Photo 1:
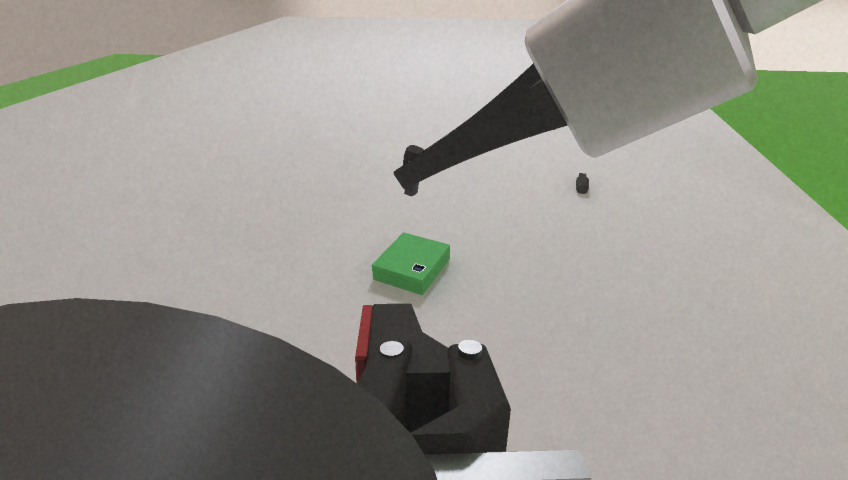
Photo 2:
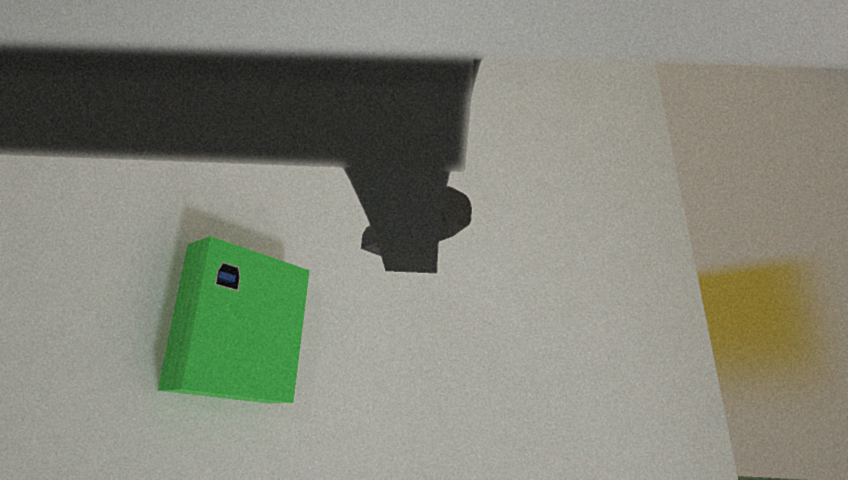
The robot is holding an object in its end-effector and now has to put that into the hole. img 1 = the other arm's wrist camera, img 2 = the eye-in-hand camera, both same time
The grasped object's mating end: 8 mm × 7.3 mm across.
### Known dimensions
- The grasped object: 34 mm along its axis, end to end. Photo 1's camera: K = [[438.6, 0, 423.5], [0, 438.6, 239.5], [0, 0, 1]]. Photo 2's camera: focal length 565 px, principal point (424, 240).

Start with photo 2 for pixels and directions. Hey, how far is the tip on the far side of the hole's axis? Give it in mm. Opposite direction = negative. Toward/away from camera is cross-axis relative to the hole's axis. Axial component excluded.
4.3
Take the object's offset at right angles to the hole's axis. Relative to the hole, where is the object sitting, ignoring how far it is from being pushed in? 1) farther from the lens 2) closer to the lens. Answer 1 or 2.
1
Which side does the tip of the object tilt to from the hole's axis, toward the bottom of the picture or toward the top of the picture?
Down
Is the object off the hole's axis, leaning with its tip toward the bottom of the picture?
Yes
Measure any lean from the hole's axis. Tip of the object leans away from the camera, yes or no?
Yes
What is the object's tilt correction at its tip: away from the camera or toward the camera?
The tip needs 7.1° toward the camera.
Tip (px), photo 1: (410, 193)
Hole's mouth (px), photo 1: (418, 268)
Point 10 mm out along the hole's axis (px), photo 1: (418, 257)
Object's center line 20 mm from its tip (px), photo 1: (412, 168)
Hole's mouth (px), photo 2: (228, 276)
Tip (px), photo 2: (372, 241)
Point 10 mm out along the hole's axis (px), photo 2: (245, 271)
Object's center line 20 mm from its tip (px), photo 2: (418, 222)
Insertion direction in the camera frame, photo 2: [-0.78, 0.19, 0.59]
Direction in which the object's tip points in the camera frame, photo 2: [-0.68, 0.26, 0.69]
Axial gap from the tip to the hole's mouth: 65.6 mm
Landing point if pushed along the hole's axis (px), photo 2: (239, 275)
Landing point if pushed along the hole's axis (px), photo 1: (412, 267)
